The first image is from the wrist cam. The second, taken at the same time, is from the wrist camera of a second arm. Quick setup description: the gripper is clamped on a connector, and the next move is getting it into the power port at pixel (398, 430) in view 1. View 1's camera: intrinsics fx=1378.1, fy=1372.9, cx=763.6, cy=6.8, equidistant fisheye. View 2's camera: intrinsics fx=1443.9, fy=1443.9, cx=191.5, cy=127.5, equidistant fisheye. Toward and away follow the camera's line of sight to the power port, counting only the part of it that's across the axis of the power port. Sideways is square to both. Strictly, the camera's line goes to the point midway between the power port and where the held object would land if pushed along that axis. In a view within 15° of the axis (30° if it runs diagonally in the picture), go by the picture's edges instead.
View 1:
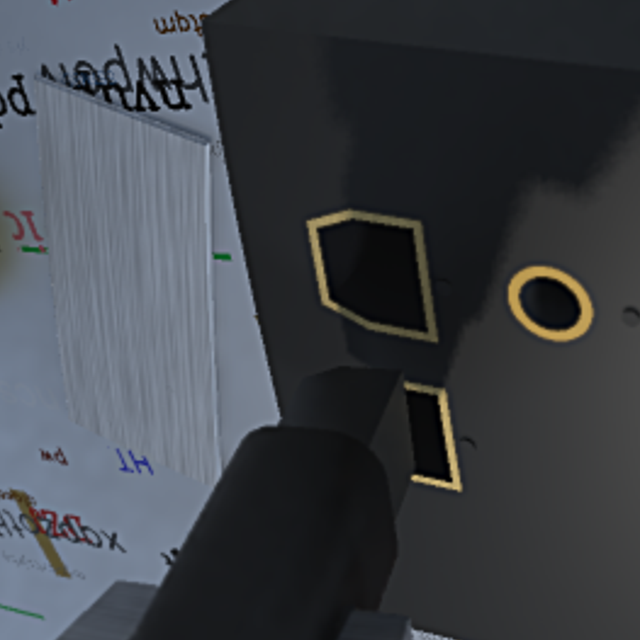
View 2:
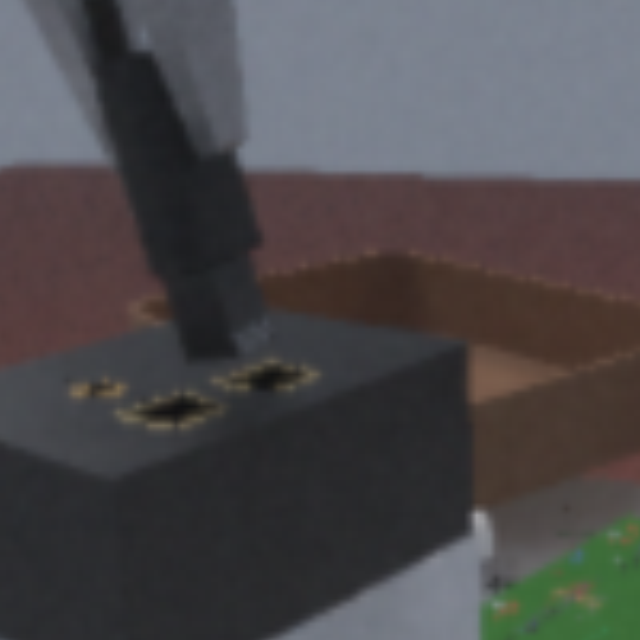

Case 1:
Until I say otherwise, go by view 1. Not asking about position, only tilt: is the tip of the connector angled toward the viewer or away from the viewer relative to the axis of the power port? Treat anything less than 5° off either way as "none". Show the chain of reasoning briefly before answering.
If it were straight, the connector would be seen about 50° from end-on
It's seen about 38° from end-on
Its tail end leans 50 - 38 = 12° toward the viewer, so its tip points away from the viewer
Final answer: away
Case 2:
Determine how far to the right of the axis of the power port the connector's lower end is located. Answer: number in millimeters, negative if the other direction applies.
-4.7
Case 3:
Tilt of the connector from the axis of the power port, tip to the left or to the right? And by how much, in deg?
left, 7°
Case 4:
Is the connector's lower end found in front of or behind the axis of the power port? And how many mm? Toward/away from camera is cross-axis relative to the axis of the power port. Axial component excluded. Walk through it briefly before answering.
View 1: tip at (358, 415), power port at (398, 430)
View 2: tip at (235, 349), power port at (269, 378)
Let g be the gap along the axis, d the offset away from view 1's camera, and s the offset to the right in view 1
s ≈ -4.7 mm
In view 1 it looks 1.2 mm out along the axis: 0.76 g + 0.66 d + 0.01 s = 1.2
In view 2 it looks -5.5 mm across the axis (right is positive): 0.98 d - 0.19 s = -5.5
Solving: g = 7.3 mm, d = -6.5 mm
Final answer: in front, 6.5 mm
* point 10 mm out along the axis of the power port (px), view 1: (362, 483)
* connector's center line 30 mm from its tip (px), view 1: (279, 588)
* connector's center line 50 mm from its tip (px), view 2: (152, 75)
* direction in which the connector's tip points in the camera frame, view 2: [0.29, 0.96, 0.02]
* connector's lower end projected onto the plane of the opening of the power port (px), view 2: (238, 389)
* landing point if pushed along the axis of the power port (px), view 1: (387, 376)
